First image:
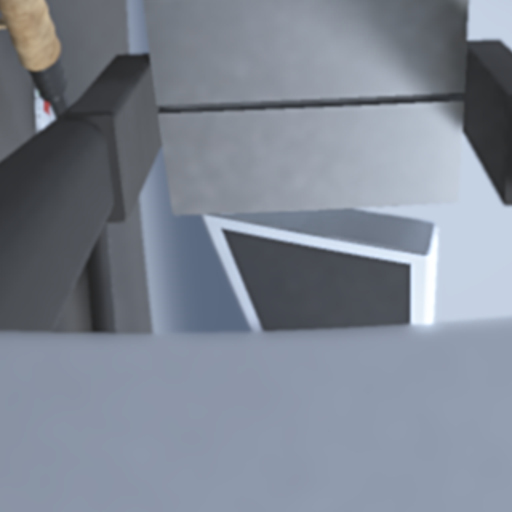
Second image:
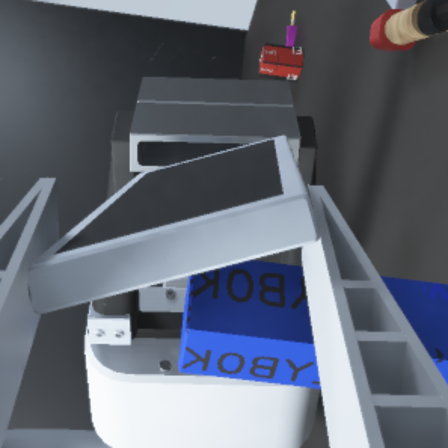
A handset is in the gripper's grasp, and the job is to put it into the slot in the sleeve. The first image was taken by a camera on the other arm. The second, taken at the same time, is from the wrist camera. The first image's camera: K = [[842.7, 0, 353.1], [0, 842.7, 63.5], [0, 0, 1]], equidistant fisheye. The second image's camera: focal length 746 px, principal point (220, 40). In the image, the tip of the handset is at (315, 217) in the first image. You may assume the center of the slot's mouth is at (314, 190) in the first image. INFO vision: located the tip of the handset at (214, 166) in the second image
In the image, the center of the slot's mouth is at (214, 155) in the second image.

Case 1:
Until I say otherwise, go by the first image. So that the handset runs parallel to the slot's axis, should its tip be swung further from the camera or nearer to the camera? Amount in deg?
Further, 23 degrees
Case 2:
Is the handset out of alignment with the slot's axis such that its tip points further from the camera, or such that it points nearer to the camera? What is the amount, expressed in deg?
Nearer, 23 degrees
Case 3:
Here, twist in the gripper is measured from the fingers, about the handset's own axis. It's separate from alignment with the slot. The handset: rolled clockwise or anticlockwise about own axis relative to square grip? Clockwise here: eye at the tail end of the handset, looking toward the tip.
Anticlockwise
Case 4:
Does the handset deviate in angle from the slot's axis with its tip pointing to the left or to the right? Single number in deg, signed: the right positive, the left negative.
-4
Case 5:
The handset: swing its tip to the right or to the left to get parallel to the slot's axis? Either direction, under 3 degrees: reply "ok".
Right
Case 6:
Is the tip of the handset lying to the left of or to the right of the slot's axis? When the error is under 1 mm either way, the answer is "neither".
neither
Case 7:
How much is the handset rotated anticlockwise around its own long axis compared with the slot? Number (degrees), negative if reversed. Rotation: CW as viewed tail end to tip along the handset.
18
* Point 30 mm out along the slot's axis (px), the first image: (319, 301)
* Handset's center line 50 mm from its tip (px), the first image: (335, 312)
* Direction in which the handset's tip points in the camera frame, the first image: [-0.06, -0.64, -0.77]
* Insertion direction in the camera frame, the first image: [-0.01, -0.89, -0.45]
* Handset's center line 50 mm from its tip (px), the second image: (201, 192)
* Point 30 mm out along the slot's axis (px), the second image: (214, 208)
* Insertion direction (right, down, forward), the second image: [0.00, -0.36, 0.93]
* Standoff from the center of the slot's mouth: 6.7 mm
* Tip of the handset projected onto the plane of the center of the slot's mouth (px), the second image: (214, 155)
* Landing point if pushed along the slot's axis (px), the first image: (314, 190)
